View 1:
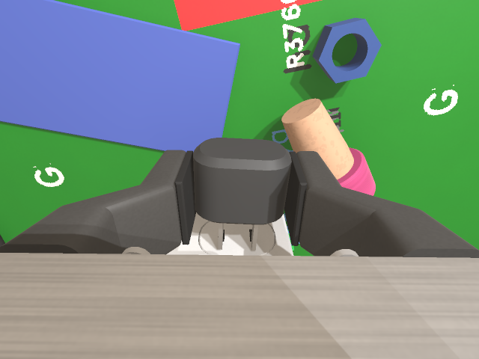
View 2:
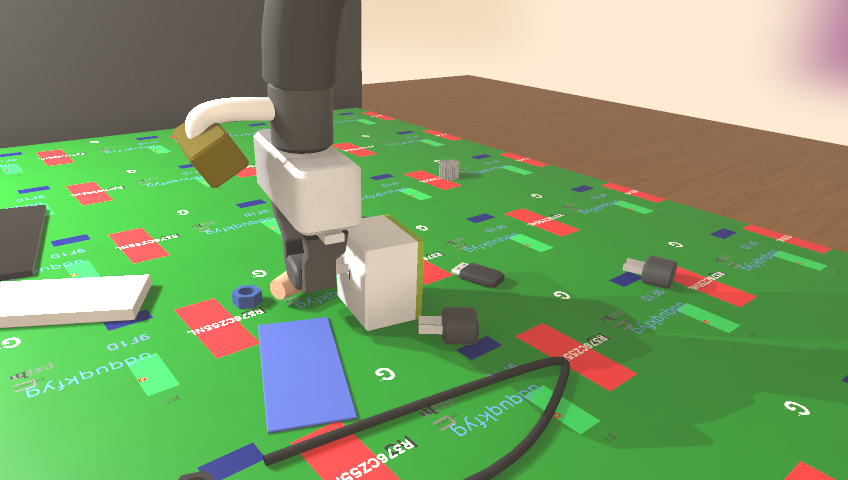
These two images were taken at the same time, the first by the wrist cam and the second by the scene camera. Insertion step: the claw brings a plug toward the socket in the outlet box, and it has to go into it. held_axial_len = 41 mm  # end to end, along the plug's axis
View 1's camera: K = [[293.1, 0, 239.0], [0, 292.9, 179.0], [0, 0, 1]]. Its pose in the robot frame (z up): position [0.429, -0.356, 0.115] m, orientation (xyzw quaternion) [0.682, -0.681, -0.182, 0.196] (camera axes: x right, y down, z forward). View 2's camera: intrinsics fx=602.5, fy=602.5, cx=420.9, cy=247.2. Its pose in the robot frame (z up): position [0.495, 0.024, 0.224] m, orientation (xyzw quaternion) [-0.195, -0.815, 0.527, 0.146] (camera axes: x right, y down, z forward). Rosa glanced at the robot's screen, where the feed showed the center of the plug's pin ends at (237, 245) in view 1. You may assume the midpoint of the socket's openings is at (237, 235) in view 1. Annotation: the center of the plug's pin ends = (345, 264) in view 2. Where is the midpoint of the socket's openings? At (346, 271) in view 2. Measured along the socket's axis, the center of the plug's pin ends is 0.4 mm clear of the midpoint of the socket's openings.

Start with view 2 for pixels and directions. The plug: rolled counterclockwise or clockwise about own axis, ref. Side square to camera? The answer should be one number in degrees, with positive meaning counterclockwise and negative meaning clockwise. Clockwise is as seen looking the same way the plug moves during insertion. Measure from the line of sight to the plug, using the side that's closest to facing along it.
-28.1
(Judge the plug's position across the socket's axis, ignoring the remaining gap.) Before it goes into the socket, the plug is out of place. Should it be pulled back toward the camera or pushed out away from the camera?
Pushed out
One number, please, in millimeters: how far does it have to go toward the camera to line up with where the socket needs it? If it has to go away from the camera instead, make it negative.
-3 mm
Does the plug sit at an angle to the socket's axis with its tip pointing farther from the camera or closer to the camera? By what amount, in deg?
2.2° closer
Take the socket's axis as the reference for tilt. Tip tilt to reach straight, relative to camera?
2.2° away from the camera.
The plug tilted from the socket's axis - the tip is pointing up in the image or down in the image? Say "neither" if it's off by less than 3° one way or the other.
neither
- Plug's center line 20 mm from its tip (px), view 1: (239, 203)
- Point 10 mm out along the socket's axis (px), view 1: (237, 215)
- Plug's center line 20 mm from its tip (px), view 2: (319, 268)
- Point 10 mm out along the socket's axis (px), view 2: (333, 273)
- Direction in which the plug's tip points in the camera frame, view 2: [0.90, -0.15, 0.41]
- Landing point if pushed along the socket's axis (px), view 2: (346, 263)
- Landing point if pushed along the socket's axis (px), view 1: (237, 245)
